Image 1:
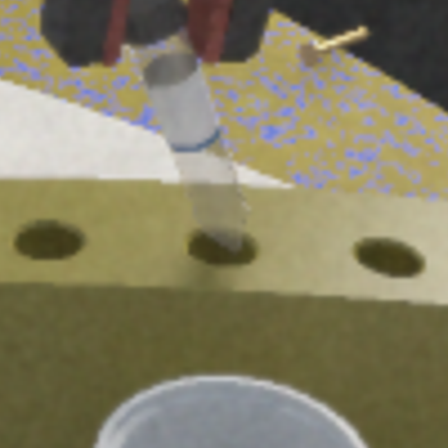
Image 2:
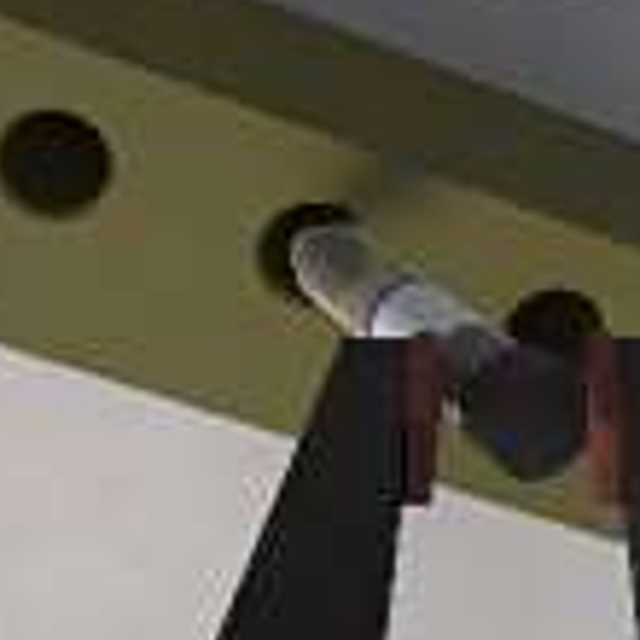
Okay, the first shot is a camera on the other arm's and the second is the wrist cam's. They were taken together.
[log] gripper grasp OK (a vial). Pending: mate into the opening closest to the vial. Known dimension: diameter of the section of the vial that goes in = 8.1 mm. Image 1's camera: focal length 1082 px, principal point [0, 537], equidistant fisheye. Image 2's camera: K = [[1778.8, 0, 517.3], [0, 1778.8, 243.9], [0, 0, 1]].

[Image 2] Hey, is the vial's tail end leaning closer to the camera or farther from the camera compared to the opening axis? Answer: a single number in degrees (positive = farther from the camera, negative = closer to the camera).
-6
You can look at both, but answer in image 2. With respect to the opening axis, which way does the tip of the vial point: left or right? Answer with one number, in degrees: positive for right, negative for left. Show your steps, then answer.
Tip at [304, 239]
30 mm back along its center line: [435, 341]
If it were straight, that would be at [299, 378]
The difference has a component of 135.7 px right
At about 11.3 px/mm, that's 135.7 / 11.3 = 12.0 mm
Its tail end leans asin(12.0 / 30) = 24° that way, so its tip points left
So: -24
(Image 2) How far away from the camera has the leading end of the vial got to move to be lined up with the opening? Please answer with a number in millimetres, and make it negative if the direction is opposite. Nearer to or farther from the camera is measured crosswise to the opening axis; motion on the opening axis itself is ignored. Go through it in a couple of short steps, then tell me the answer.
Image 2: tip at [304, 239], opening at [314, 254]
Image 1: tip at [233, 247], opening at [222, 245]
Let g be the gap along the axis, d the offset away from image 2's camera, and s the offset to the right in image 2
s ≈ -1.1 mm
In image 2 it looks -1.5 mm out along the axis: 0.42 g + 0.91 d + 0.01 s = -1.5
In image 1 it looks -0.1 mm out along the axis: 0.86 g + 0.46 d - 0.24 s = -0.1
Solving: g = 0.6 mm, d = -1.9 mm
So: 1.9
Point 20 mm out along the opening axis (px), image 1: [233, 133]
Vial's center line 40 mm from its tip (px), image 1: [161, 48]
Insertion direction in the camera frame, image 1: [0.03, 0.68, 0.73]
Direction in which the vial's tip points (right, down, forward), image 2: [-0.49, -0.31, 0.82]
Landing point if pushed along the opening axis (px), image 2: [304, 237]
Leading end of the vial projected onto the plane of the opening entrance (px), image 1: [233, 251]
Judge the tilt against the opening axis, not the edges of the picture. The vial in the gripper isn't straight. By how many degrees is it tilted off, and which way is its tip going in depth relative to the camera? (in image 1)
16°, tip away from the camera
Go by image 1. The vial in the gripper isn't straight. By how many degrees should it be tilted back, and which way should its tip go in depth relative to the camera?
16°, tip toward the camera
